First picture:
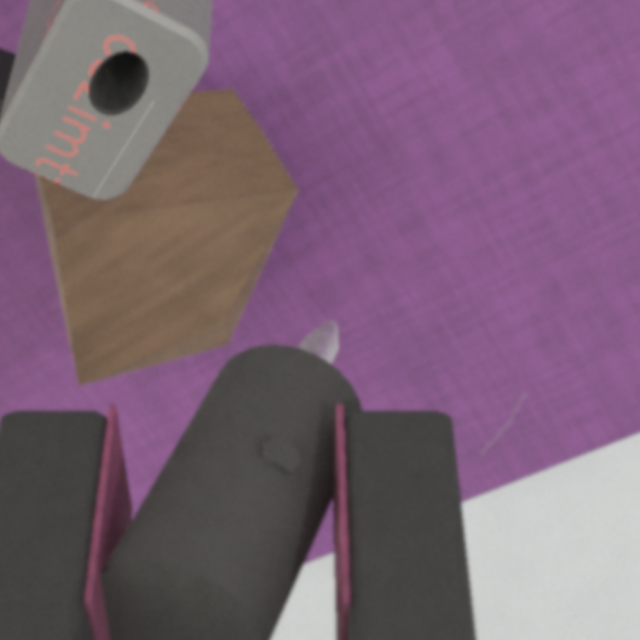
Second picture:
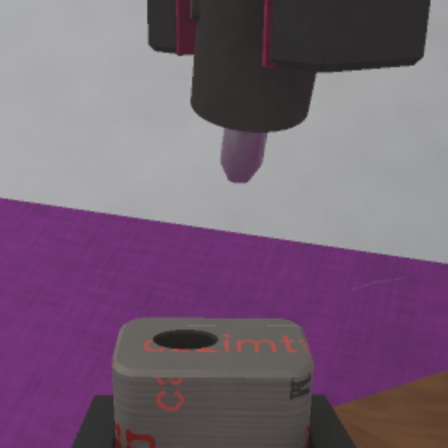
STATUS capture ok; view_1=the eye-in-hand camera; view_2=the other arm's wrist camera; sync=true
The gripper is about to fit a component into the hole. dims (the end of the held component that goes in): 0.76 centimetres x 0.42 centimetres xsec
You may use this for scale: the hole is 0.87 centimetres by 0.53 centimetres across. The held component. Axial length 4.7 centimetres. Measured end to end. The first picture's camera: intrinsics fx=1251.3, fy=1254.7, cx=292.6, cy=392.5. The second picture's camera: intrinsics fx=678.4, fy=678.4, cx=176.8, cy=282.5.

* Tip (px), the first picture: [327, 331]
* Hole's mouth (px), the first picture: [118, 83]
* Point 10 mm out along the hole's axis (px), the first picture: [110, 138]
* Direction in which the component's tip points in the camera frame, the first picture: [0.33, -0.64, 0.70]
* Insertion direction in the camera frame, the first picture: [0.00, -0.75, 0.66]
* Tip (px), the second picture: [238, 180]
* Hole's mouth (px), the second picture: [185, 339]
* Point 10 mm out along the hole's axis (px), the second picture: [185, 275]
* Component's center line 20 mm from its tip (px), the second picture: [253, 75]
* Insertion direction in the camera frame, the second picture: [0.01, 0.92, 0.39]
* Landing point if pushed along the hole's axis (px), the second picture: [236, 256]
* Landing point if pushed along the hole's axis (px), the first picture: [325, 248]
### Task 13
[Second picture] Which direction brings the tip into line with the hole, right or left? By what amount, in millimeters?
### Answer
8.2 mm left
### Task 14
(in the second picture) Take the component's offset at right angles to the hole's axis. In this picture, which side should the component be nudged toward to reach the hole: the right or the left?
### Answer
It should be nudged toward the left.
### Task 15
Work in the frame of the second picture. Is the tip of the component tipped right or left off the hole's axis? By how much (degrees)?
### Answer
5° left
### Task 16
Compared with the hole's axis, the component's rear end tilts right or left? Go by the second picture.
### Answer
Right
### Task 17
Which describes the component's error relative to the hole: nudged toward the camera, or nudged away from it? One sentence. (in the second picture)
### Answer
It's nudged away from the camera.
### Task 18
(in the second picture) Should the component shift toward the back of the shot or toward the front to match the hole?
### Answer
Toward the front
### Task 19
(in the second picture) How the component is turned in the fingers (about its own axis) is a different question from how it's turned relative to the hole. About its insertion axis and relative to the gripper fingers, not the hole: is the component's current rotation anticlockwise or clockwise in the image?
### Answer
clockwise
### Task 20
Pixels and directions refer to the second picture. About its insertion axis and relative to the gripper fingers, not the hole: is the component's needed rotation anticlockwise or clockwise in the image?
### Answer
anticlockwise
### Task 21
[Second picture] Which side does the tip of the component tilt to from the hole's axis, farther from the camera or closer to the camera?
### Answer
Farther
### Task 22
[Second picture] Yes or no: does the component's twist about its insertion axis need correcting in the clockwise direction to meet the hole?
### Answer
Yes
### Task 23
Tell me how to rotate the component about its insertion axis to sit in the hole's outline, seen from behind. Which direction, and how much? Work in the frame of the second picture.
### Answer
Clockwise, 4 degrees
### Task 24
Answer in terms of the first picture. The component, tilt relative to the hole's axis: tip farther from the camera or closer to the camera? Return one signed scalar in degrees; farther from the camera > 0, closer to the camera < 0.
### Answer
5
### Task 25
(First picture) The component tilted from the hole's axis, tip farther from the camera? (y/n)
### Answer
Yes
